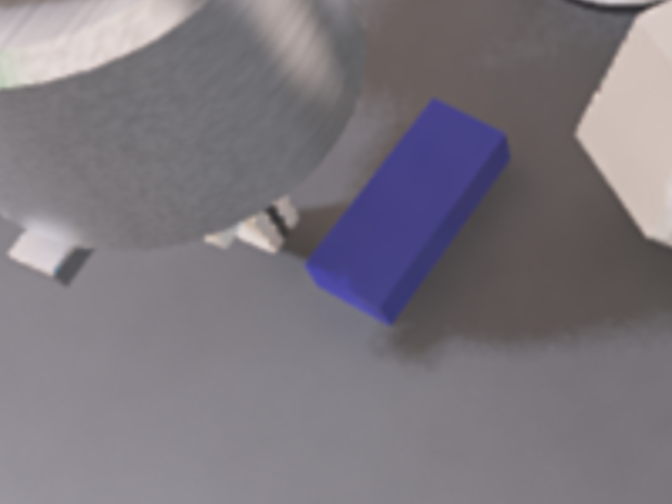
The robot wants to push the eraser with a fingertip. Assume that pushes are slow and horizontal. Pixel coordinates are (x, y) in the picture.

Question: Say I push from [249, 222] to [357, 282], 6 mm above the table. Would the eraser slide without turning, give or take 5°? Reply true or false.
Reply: false
